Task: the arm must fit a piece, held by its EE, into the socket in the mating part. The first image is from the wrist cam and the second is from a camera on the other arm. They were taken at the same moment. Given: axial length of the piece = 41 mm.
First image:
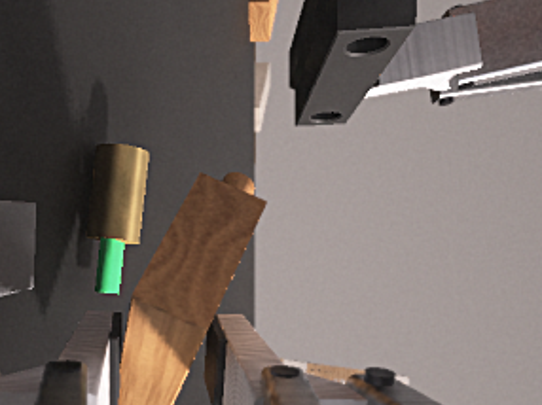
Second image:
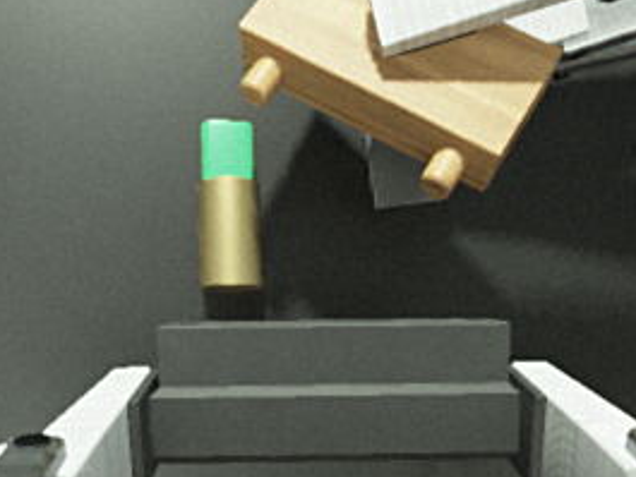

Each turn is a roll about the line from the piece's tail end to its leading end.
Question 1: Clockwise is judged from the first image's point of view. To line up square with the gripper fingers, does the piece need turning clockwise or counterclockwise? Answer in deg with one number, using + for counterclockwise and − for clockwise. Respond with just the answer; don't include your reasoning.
5.6
